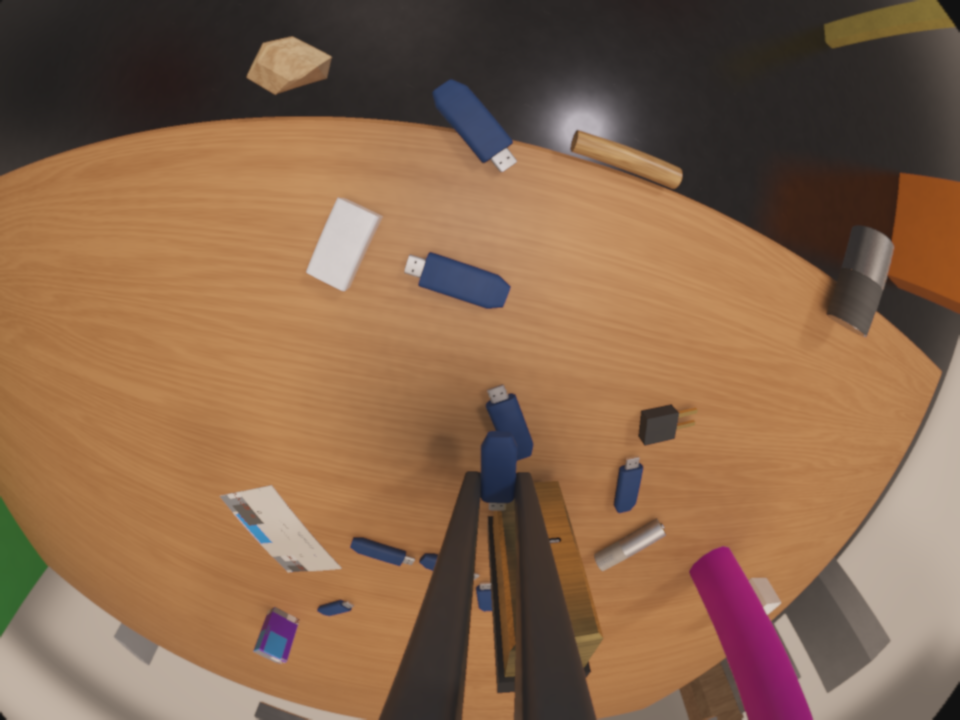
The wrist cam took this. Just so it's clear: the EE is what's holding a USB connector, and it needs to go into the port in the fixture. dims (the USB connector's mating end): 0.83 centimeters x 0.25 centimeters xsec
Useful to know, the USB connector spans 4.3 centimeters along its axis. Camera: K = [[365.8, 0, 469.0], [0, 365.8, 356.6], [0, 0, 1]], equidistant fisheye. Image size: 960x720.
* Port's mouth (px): [551, 540]
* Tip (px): [497, 508]
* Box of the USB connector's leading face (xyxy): [488, 506, 505, 510]
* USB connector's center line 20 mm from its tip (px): [498, 477]
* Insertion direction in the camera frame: [0.02, 0.92, 0.39]
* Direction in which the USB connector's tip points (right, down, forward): [0.02, 0.92, 0.39]
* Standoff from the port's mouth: 2.5 mm
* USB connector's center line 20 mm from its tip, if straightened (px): [498, 477]
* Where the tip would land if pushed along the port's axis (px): [496, 512]
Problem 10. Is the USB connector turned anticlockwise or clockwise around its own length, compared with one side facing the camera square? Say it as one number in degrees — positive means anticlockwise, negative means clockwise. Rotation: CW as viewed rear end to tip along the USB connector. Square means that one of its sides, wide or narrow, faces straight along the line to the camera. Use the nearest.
0.5
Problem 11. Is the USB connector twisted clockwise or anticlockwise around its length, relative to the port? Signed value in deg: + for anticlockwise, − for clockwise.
-5.0
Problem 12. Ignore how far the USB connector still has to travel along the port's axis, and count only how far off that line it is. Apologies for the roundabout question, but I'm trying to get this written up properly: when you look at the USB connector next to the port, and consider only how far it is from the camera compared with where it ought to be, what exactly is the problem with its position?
It's too far from the camera
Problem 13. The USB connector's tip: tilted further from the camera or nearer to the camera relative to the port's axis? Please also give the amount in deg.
0.0°
